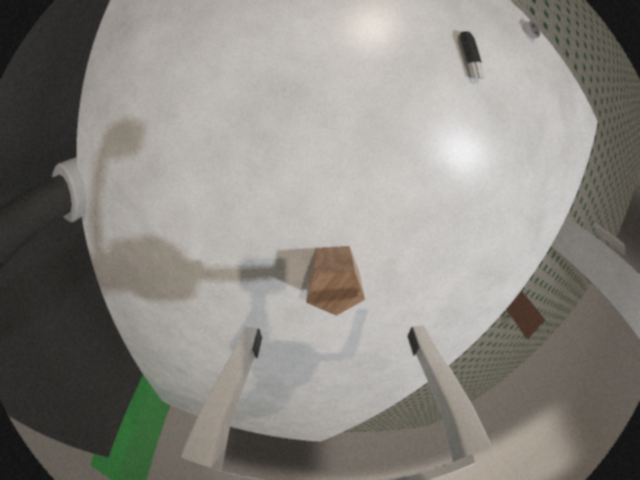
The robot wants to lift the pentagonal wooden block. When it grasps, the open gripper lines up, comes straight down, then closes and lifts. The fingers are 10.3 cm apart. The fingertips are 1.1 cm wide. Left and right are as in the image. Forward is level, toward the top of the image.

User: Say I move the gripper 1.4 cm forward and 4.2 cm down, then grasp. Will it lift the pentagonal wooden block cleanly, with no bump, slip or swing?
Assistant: No

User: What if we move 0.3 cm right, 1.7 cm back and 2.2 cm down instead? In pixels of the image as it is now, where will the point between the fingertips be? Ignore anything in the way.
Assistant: [337, 326]

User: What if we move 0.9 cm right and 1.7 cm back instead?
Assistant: [347, 348]

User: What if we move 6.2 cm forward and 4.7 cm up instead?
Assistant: [351, 337]

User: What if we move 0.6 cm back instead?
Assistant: [336, 340]
